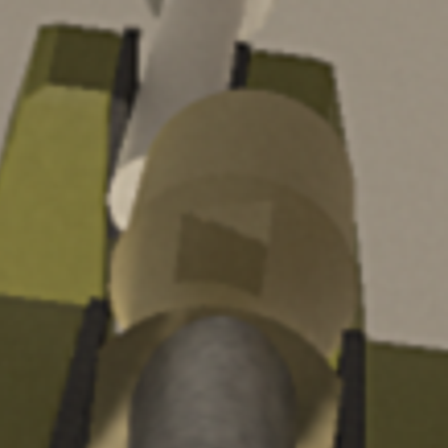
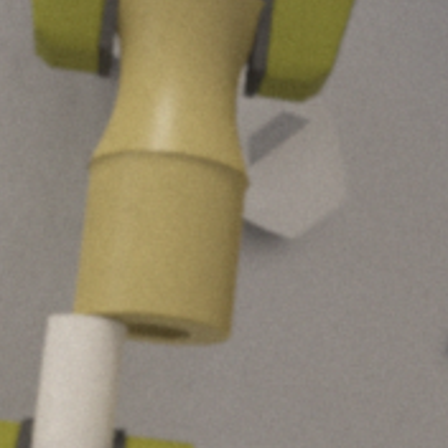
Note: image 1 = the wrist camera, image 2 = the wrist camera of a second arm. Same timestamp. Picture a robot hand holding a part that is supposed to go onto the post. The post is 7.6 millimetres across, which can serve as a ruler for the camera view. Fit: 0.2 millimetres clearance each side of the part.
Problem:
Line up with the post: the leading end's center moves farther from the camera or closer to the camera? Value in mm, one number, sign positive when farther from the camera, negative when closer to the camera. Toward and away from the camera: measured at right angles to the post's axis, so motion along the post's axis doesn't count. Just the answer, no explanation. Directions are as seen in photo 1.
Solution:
3
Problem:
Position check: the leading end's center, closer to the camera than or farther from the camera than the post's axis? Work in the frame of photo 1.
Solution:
Closer
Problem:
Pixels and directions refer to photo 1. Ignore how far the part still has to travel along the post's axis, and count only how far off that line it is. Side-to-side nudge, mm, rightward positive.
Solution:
-6 mm
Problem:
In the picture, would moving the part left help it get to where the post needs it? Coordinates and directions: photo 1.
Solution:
Yes
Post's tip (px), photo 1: [160, 201]
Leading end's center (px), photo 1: [248, 187]
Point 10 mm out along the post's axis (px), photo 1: [146, 261]
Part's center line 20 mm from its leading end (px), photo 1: [229, 313]
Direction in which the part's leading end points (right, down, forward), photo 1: [0.00, -0.40, 0.92]
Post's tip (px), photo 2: [87, 323]
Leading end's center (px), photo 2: [151, 330]
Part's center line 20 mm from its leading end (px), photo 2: [172, 141]
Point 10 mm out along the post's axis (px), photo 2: [100, 225]
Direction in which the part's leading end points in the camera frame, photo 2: [-0.11, 0.98, -0.16]
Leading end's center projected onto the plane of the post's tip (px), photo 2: [151, 335]
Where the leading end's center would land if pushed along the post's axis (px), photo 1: [249, 184]
